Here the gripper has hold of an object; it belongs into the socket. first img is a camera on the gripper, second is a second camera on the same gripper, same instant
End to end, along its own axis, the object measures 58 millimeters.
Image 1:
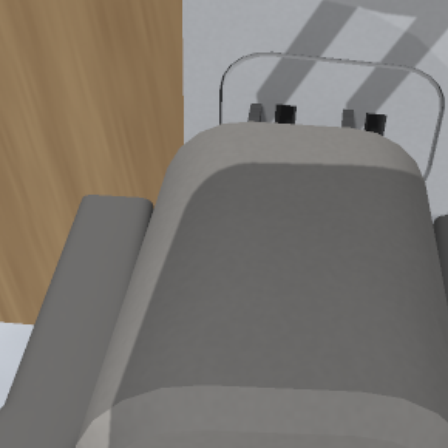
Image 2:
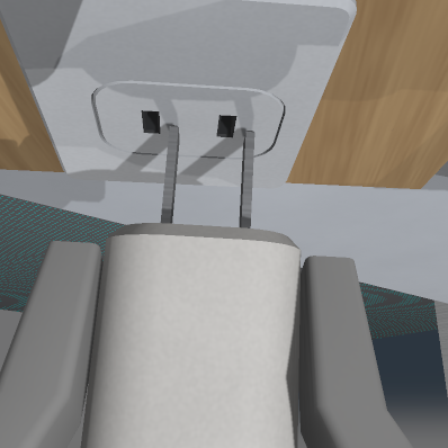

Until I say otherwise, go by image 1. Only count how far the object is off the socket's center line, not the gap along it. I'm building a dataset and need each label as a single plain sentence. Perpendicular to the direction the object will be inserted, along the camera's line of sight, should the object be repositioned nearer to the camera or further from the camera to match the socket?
It should be repositioned further from the camera.
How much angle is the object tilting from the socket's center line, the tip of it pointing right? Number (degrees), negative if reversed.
-2
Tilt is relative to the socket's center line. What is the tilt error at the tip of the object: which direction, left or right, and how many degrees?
Left, 2°
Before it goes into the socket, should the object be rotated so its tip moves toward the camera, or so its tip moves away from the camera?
It should be rotated so its tip moves toward the camera.
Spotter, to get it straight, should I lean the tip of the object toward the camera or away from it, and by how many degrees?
Toward the camera, 9°
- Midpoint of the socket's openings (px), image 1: [329, 130]
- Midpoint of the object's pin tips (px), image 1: [301, 124]
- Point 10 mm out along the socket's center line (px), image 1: [325, 179]
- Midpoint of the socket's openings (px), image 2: [189, 124]
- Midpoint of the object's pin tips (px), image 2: [212, 133]
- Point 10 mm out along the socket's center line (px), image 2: [185, 178]
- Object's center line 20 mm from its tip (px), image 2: [204, 250]
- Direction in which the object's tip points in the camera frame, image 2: [0.05, -0.95, 0.32]
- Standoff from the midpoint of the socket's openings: 0.001 m
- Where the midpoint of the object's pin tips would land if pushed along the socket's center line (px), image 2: [212, 129]
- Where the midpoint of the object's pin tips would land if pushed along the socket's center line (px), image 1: [301, 121]
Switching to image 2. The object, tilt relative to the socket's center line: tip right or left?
Right
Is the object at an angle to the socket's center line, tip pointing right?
Yes
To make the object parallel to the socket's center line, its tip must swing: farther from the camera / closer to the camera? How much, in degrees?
9 degrees farther
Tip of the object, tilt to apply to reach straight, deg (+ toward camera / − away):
-9°
